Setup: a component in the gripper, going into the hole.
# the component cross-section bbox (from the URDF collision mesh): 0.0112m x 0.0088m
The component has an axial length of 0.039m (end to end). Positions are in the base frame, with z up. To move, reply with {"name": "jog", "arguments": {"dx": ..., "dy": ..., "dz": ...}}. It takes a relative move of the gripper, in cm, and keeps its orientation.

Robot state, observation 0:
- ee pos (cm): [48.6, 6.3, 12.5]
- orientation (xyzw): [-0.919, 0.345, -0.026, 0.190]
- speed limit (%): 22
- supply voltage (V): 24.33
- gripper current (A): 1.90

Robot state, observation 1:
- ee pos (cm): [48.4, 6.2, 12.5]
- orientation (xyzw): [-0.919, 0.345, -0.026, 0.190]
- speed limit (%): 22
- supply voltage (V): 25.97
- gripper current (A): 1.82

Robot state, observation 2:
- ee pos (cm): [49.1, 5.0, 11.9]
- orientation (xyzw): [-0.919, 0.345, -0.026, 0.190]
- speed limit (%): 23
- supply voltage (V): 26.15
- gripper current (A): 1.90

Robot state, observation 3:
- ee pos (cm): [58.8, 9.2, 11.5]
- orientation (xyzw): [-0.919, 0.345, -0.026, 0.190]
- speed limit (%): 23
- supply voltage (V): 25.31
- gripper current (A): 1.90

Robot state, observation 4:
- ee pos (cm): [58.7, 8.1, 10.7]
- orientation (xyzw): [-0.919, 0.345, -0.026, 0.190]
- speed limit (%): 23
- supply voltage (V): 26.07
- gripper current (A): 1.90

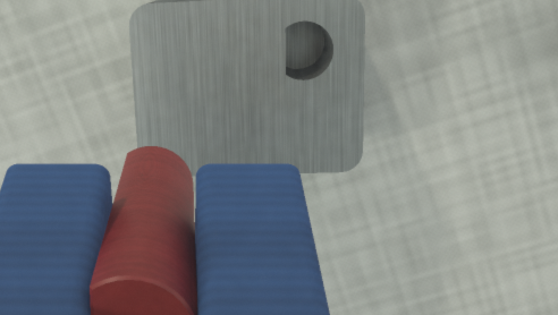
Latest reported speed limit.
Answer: 23%
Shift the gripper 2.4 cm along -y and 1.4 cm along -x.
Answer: {"name": "jog", "arguments": {"dx": -1.4, "dy": -2.4, "dz": 0.0}}
